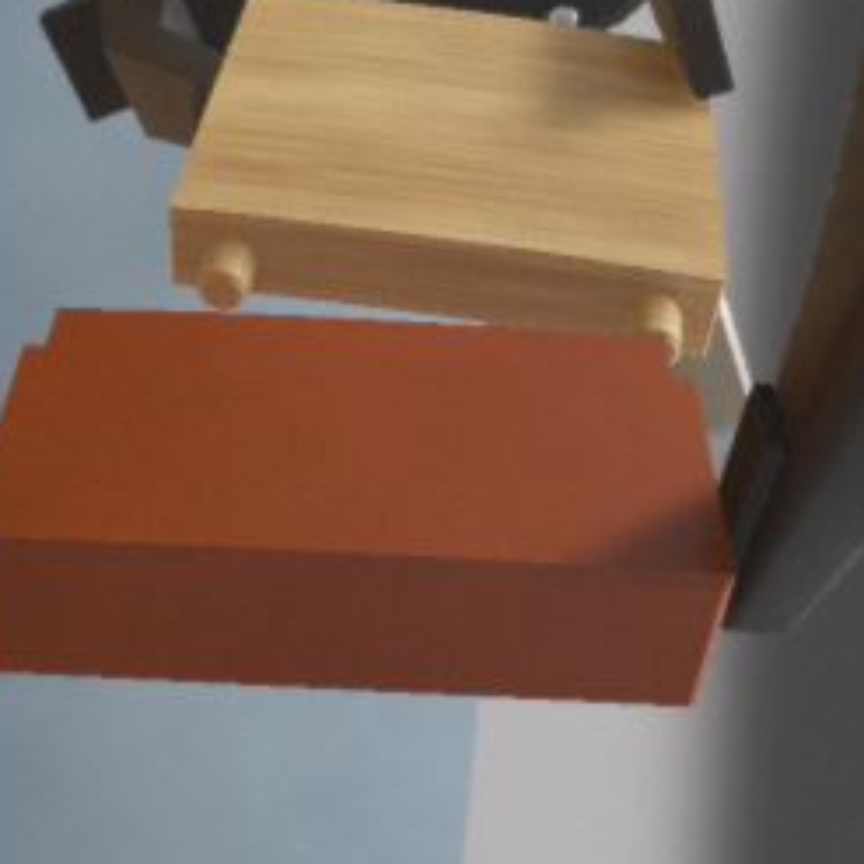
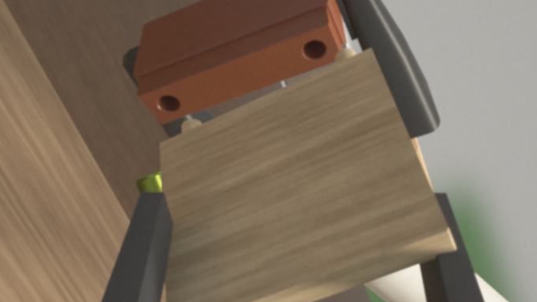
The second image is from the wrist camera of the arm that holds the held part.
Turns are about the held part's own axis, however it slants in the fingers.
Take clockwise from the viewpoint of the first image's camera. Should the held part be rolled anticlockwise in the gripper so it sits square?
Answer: yes
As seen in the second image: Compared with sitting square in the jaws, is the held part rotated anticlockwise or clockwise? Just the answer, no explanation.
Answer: anticlockwise
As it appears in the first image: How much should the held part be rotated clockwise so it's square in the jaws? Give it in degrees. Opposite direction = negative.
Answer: -23
